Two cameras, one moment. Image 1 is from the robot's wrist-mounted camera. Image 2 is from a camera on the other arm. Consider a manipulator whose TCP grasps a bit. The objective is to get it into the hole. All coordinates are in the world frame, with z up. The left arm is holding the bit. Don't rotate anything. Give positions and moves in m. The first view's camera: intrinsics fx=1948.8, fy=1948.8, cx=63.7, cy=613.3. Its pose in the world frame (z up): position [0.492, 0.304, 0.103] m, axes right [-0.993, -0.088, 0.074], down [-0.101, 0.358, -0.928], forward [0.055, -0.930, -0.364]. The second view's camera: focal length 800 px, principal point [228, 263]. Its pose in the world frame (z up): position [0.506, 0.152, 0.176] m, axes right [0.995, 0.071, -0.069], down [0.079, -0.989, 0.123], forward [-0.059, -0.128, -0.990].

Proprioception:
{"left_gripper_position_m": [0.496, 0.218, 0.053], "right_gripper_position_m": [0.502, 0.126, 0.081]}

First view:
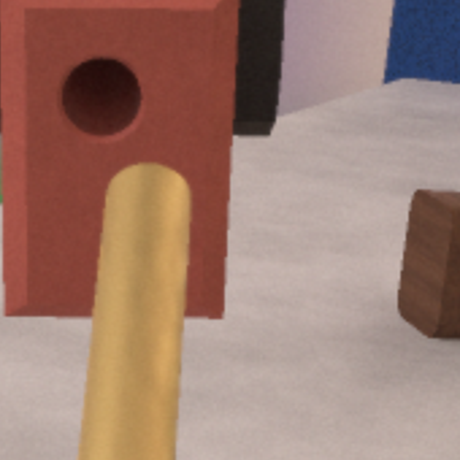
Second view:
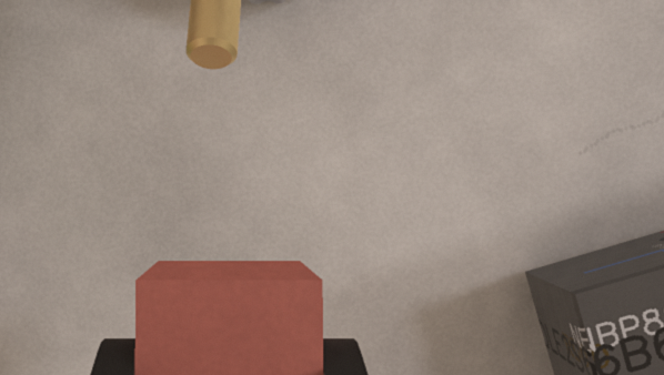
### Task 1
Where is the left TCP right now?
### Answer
[0.496, 0.218, 0.053]
